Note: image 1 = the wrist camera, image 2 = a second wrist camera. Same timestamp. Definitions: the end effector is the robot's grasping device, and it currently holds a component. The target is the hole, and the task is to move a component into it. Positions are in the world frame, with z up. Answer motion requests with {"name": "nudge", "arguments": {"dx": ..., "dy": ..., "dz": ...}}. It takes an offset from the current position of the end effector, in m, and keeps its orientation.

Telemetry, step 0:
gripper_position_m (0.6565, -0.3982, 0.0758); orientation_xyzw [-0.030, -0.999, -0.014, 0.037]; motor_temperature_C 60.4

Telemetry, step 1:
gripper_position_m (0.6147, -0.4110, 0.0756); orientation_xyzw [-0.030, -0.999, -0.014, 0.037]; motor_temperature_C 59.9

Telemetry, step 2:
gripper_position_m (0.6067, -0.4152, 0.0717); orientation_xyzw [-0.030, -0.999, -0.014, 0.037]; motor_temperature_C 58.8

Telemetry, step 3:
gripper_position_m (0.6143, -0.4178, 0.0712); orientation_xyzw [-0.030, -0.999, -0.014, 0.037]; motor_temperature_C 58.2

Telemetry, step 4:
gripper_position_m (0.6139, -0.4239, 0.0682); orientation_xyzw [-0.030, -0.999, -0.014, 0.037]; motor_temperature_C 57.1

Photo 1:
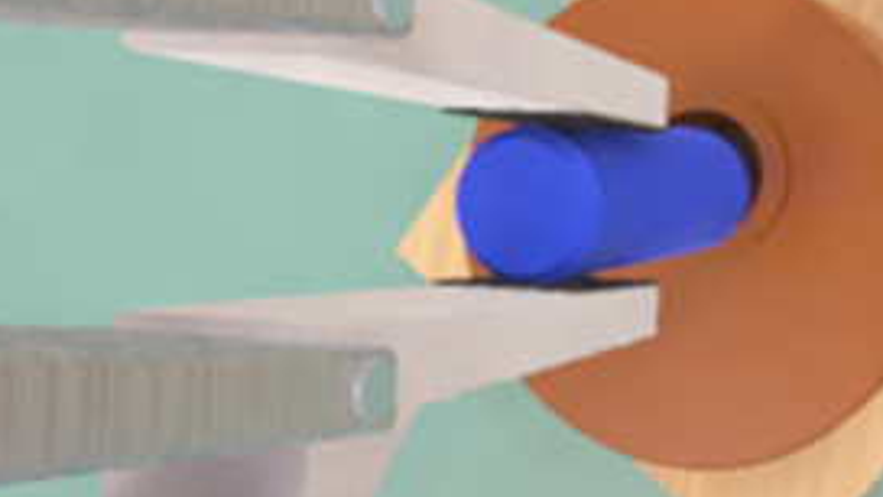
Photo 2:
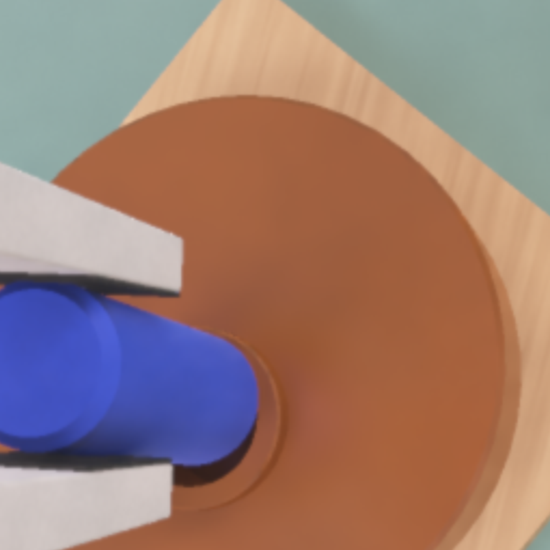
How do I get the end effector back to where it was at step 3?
{"name": "nudge", "arguments": {"dx": 0.0004, "dy": 0.0061, "dz": 0.0030}}
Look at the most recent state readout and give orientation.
[-0.030, -0.999, -0.014, 0.037]
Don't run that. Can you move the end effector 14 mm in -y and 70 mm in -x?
{"name": "nudge", "arguments": {"dx": -0.0700, "dy": -0.0140, "dz": 0.0000}}
